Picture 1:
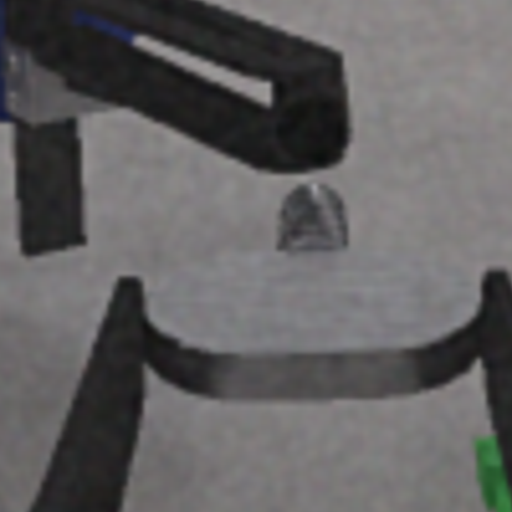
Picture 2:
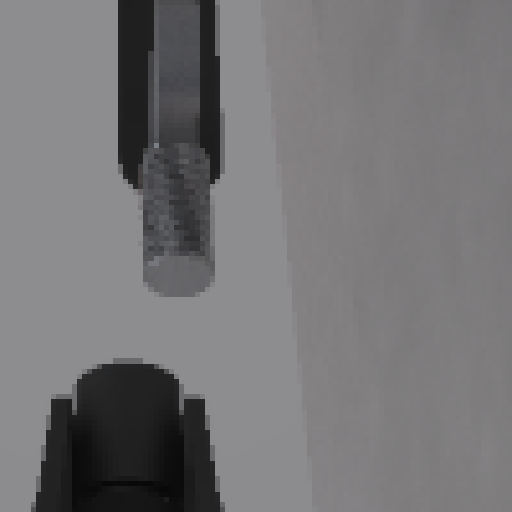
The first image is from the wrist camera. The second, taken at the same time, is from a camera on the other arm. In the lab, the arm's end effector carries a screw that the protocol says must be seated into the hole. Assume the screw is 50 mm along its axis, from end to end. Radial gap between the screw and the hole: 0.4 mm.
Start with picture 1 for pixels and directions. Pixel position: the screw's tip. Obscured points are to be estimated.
[312, 213]
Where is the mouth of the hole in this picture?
[309, 130]
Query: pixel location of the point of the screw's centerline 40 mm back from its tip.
[314, 336]
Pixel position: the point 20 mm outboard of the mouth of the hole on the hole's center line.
[310, 172]
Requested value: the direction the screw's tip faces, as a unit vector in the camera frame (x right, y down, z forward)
[-0.04, -0.21, 0.98]
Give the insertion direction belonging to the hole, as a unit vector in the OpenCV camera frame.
[-0.04, -0.21, 0.98]
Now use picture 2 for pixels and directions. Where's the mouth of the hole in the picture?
[127, 391]
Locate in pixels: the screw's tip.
[179, 277]
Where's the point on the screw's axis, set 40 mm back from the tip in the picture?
[172, 75]
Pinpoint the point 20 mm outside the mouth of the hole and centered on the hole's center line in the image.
[127, 267]
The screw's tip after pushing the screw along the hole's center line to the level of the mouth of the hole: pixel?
[182, 392]
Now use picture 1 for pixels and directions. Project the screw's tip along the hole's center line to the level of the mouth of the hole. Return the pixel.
[312, 171]
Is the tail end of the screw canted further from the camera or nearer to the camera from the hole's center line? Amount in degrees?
0°
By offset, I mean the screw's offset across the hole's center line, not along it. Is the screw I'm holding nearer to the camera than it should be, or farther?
It's farther than it should be.
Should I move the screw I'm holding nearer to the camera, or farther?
I should move it nearer.
